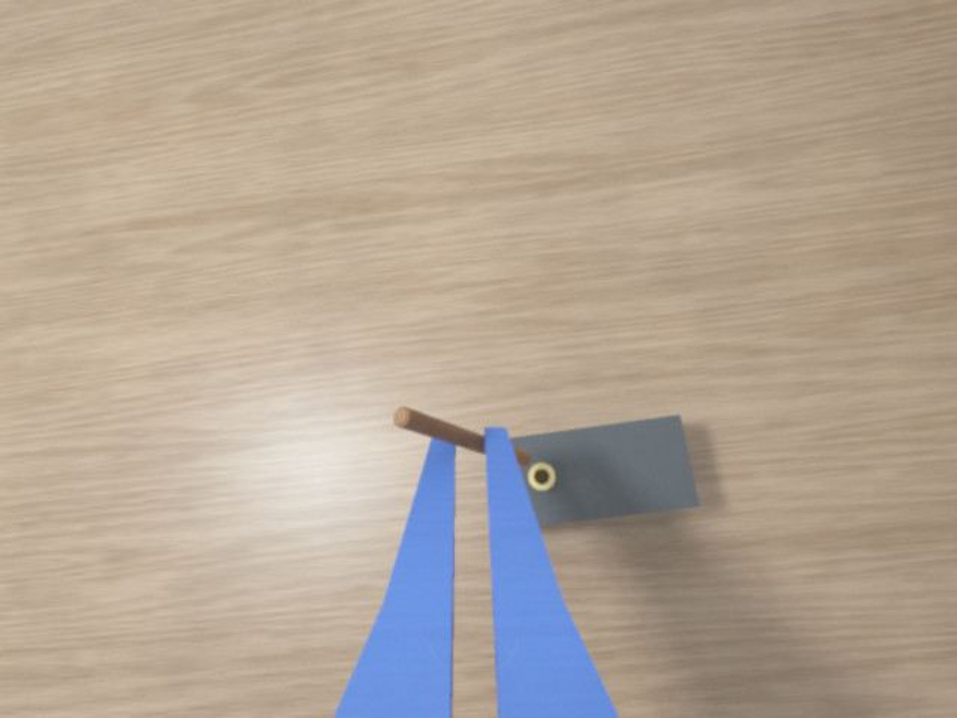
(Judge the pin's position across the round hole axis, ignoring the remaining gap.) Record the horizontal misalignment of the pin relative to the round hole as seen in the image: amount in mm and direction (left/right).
5 mm left
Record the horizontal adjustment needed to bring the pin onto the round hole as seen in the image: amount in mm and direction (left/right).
5 mm right
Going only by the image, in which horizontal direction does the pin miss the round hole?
Leftward
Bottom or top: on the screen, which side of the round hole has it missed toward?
top
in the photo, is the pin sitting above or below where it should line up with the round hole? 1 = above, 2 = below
1
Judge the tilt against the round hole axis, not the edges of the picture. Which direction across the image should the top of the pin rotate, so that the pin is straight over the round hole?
Right
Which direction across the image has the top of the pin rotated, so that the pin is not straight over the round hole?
Left
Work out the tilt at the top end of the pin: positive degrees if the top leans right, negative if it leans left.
-24°
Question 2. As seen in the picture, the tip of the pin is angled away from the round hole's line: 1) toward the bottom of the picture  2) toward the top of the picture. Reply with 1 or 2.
1
